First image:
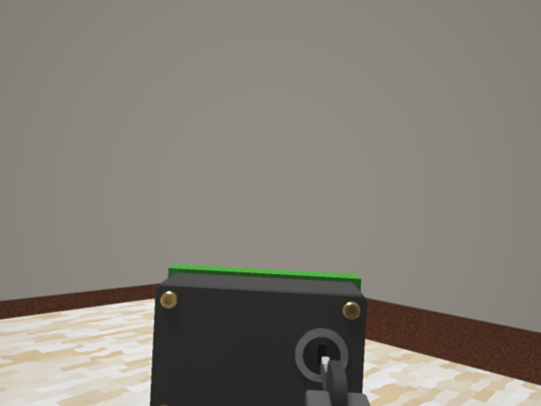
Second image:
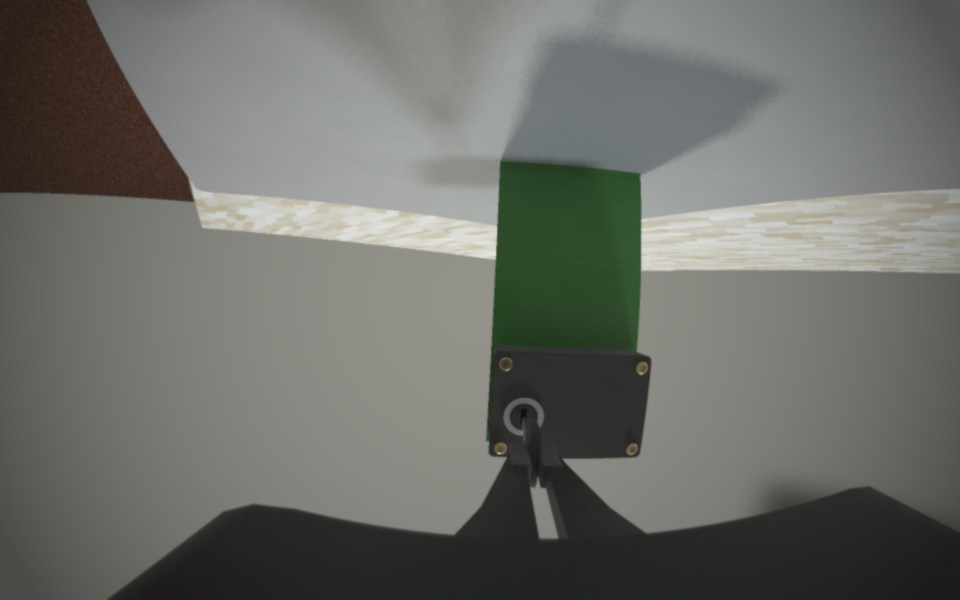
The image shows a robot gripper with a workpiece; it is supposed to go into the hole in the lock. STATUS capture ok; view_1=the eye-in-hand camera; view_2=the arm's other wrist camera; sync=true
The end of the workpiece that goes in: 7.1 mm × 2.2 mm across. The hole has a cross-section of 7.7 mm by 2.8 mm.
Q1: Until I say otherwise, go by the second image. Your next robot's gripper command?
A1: It's lined up and straight, so guide it straight in.
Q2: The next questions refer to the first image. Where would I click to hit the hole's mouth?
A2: (321, 355)
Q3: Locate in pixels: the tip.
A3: (324, 363)
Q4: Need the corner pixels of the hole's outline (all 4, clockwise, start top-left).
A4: (318, 344), (326, 344), (325, 367), (317, 366)
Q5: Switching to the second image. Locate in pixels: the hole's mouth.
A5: (523, 417)
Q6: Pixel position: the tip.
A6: (524, 423)
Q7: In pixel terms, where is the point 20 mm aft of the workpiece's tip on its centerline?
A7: (528, 439)
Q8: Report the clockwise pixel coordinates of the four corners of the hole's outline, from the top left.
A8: (521, 408), (527, 409), (526, 425), (520, 424)
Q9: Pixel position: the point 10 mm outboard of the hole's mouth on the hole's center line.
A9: (525, 423)
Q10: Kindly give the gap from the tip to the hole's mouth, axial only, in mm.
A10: 8.7
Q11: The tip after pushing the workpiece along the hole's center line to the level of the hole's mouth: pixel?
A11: (523, 417)
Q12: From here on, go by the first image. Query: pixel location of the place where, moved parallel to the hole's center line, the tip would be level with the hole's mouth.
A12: (322, 355)
